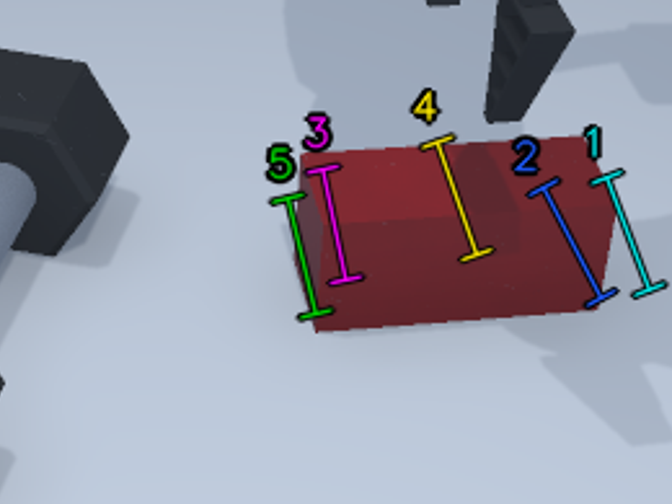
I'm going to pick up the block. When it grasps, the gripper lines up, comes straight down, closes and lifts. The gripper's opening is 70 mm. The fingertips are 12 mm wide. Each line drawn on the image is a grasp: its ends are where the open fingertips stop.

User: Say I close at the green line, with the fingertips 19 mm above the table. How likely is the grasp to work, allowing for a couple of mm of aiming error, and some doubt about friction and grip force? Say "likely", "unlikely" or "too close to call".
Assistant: likely
